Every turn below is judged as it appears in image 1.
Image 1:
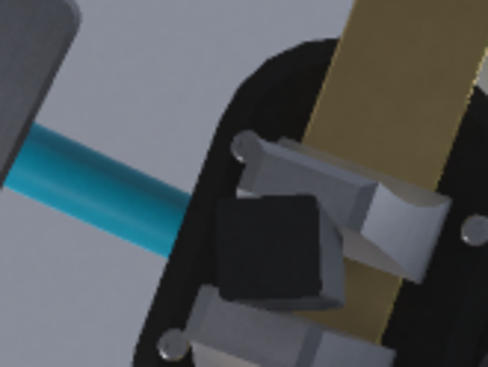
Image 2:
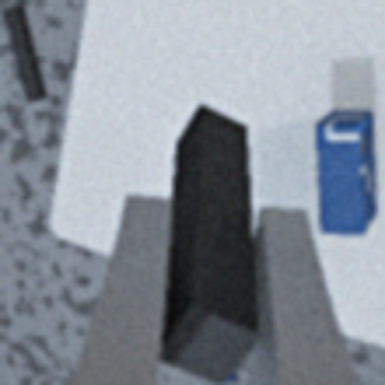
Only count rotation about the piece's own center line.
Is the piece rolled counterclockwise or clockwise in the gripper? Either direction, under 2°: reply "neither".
Counterclockwise

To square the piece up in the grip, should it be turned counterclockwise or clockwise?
Clockwise

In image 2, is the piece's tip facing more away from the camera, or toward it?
Away
